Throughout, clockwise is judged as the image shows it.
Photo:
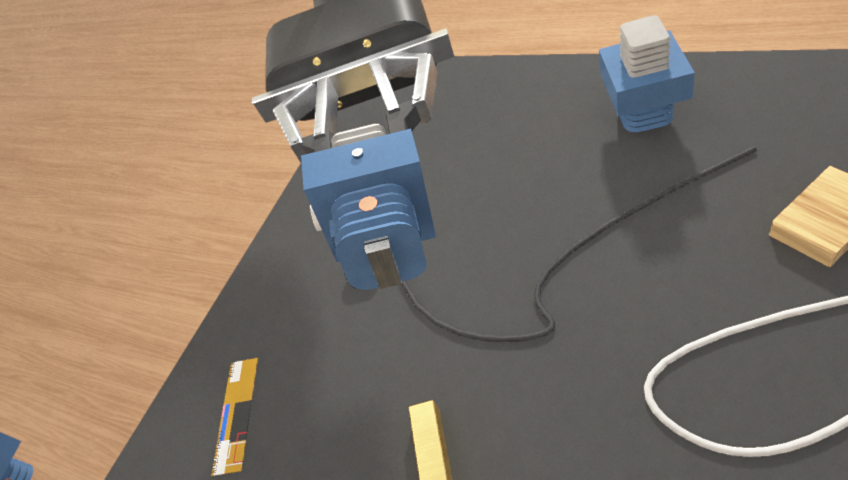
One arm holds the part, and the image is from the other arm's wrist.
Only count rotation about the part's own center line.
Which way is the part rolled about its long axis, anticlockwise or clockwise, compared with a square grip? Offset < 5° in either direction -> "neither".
clockwise
